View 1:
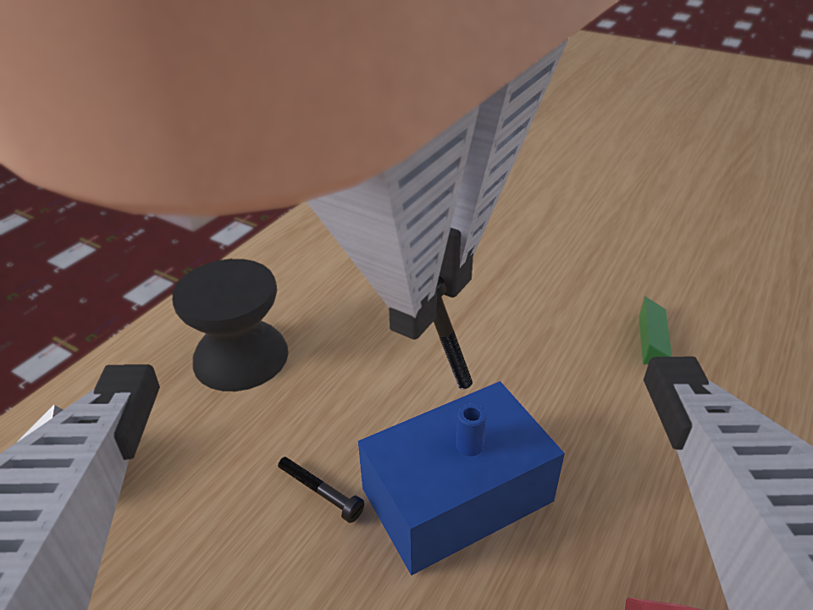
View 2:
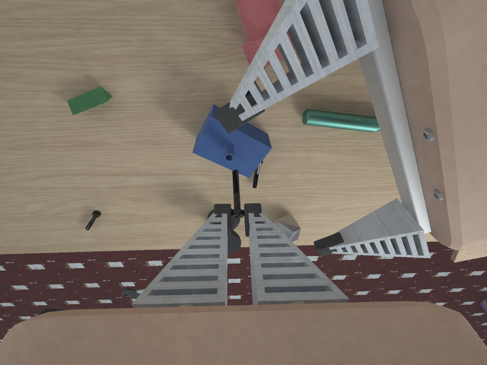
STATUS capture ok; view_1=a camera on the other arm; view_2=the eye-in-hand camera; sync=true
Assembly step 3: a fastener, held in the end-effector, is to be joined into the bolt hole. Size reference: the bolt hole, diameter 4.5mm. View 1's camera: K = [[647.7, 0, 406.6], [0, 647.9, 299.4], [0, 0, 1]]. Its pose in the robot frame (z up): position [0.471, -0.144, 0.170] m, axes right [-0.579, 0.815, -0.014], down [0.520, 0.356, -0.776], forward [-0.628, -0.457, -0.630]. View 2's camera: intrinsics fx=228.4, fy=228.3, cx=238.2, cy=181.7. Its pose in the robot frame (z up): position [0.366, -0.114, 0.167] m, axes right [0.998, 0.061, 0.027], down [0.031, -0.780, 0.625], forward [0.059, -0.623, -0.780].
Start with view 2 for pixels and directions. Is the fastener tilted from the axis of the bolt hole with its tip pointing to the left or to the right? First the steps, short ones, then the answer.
Tip at [235, 171]
30 mm back along its center line: [237, 215]
If it were straight, that would be at [236, 204]
The difference has a component of 1.7 px to the right
At about 1.83 px/mm, that's 1.7 / 1.83 = 0.9 mm
Its tail end leans asin(0.9 / 30) = 2° that way, so its tip points to the left
Answer: left

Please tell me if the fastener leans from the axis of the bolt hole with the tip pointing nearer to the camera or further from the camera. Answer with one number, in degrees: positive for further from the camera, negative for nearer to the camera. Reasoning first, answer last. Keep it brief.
If it were straight, the fastener would be seen about 36° from end-on
It's seen about 57° from end-on
Its tail end leans 57 - 36 = 21° further from the camera, so its tip points nearer to the camera
Answer: -21

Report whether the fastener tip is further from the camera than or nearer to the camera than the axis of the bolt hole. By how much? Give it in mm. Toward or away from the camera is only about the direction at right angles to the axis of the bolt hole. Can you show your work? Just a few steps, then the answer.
View 2: tip at [235, 171], bolt hole at [229, 157]
View 1: tip at [465, 384], bolt hole at [472, 413]
Let g be the gap along the axis, d the offset away from view 2's camera, and s the offset to the right in view 2
s ≈ 4.1 mm
In view 2 it looks 8.3 mm out along the axis: 0.54 g + 0.84 d - 0.02 s = 8.3
In view 1 it looks -2.2 mm across the axis (right is positive): -0.91 d - 0.42 s = -2.2
Solving: g = 14.7 mm, d = 0.5 mm
Answer: further, 0.5 mm
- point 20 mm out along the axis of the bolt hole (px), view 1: [476, 360]
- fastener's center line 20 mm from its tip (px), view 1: [441, 319]
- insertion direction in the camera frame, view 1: [0.01, 0.78, 0.63]
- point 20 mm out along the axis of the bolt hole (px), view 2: [228, 175]
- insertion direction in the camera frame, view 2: [-0.03, -0.62, 0.78]
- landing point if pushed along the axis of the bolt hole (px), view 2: [235, 158]
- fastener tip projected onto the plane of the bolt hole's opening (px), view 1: [463, 422]

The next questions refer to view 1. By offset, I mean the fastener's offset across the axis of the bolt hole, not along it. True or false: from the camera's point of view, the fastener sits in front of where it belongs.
True

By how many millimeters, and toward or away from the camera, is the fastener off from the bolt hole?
3.4 mm toward the camera.
